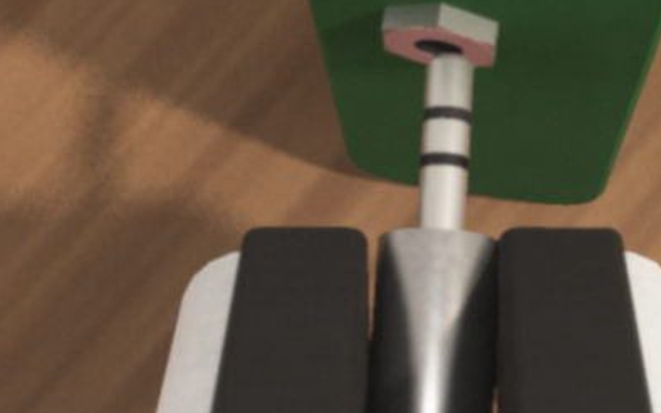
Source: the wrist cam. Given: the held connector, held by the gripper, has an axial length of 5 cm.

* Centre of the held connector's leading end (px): (450, 58)
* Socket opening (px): (438, 47)
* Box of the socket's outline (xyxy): [413, 38, 463, 56]
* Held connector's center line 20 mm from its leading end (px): (435, 324)
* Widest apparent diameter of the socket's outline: 51 px
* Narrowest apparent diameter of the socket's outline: 16 px
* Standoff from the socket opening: 1.4 mm
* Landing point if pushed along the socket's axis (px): (453, 41)
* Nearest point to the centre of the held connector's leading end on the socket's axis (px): (435, 65)
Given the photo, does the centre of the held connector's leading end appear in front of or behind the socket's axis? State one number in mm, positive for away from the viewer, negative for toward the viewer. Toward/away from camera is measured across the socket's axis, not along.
-2.2
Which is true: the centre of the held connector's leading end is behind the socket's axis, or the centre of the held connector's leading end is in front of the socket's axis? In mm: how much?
In front, 2.2 mm
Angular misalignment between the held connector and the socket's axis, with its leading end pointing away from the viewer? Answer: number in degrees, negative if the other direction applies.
+1
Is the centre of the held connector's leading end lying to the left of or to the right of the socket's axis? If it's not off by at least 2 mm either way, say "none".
none
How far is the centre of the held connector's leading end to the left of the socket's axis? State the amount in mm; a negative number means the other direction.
-1.0
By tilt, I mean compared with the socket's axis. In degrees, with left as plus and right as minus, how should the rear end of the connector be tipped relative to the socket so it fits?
+5°
